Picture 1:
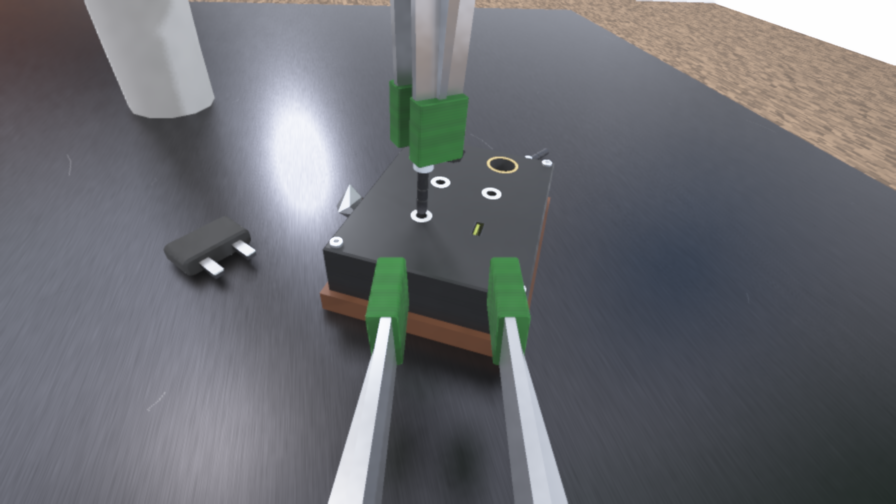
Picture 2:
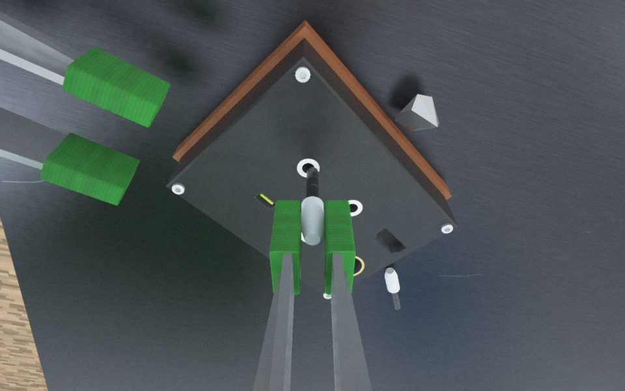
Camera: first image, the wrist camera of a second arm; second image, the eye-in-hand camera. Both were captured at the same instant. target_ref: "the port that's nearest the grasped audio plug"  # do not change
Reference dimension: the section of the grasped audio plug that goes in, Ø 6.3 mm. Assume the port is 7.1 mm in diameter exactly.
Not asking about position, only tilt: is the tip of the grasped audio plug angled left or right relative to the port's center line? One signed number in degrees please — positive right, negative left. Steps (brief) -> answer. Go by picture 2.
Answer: Tip at [312, 170]
50 mm back along its center line: [312, 233]
If it were straight, that would be at [312, 233]
The difference has a component of 0.0 px right
At about 2.23 px/mm, that's 0.0 / 2.23 = 0.0 mm
Its back end leans asin(0.0 / 50) = 0° that way
So: 0
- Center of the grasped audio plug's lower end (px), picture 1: [421, 212]
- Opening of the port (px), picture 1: [421, 215]
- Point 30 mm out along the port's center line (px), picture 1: [423, 171]
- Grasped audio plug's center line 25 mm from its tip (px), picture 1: [423, 175]
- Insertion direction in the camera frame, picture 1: [-0.07, 0.74, 0.67]
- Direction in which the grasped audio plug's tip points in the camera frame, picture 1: [-0.07, 0.74, 0.67]
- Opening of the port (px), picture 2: [308, 168]
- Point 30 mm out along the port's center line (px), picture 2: [307, 202]
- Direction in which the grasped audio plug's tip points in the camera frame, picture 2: [0.00, -0.61, 0.79]
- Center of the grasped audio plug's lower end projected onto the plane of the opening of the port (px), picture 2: [312, 170]
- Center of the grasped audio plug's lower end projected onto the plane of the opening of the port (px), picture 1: [421, 212]
